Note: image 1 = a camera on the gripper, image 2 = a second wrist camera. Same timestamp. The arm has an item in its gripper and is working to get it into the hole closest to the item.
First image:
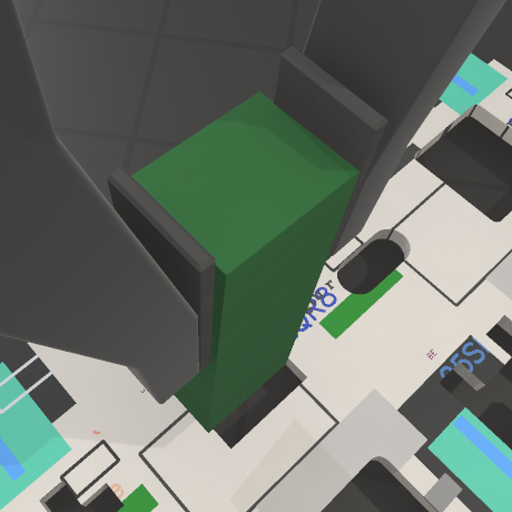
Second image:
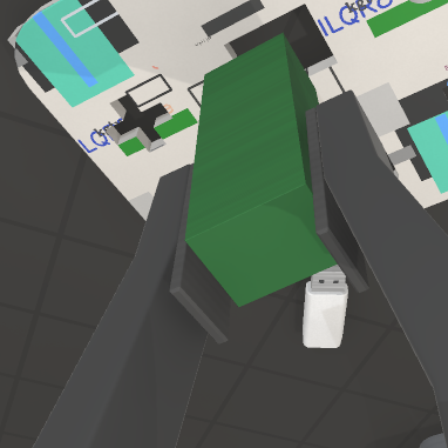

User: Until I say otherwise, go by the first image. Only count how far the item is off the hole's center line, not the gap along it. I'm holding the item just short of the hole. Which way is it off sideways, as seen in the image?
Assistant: Left.

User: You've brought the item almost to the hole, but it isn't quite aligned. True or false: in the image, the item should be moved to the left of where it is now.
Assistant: False

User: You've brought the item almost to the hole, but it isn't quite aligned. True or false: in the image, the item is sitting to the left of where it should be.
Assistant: True

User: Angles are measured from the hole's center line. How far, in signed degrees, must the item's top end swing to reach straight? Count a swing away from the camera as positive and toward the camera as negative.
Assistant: -4.5°

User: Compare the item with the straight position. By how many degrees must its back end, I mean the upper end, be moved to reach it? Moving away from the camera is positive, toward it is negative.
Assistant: -4.5°

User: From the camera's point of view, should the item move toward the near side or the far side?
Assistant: Toward the far side.
